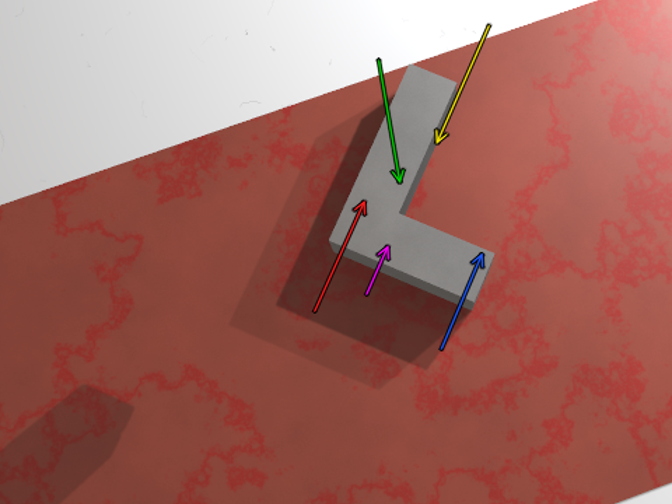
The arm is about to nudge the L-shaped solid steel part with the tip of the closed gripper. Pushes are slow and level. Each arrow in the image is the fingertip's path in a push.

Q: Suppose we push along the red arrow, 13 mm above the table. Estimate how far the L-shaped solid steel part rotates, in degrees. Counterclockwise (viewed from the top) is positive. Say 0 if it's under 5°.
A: -19
